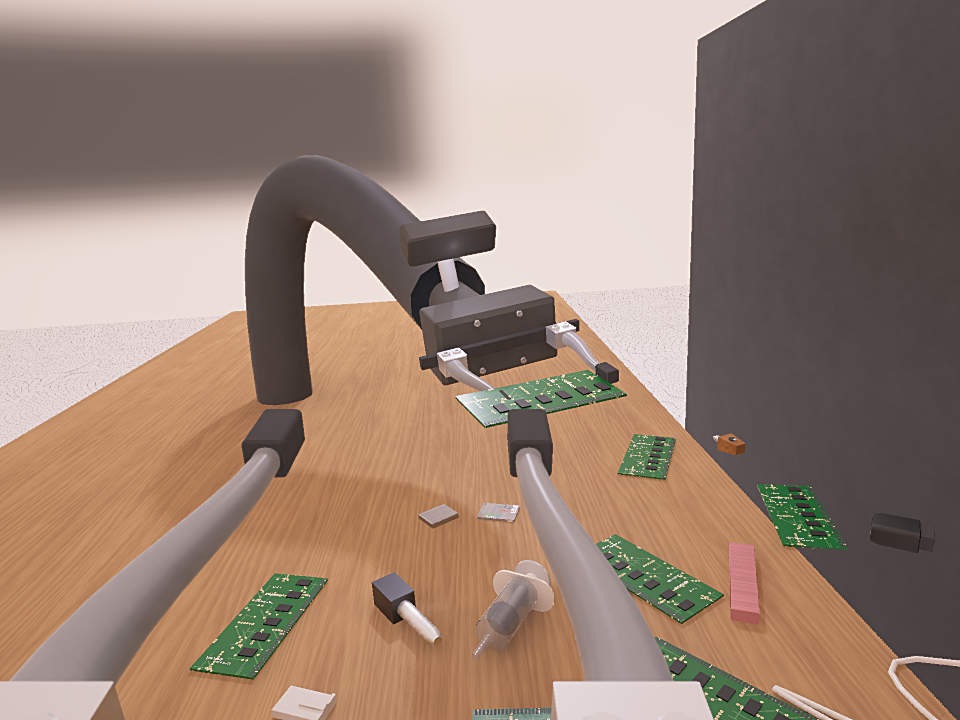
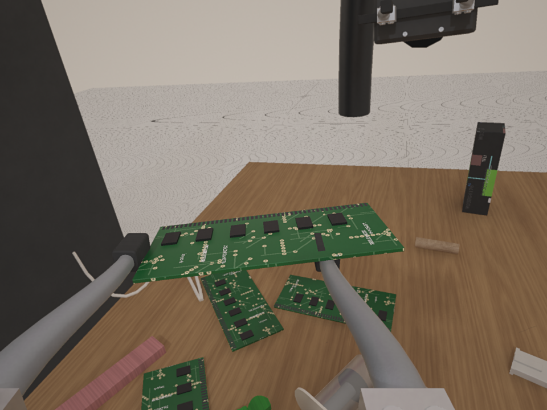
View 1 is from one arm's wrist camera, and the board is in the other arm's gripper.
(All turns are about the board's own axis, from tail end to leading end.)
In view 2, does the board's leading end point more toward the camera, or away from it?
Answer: Away
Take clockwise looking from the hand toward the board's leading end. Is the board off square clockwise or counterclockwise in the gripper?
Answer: Counterclockwise
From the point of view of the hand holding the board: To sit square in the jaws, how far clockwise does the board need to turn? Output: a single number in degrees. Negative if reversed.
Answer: +6
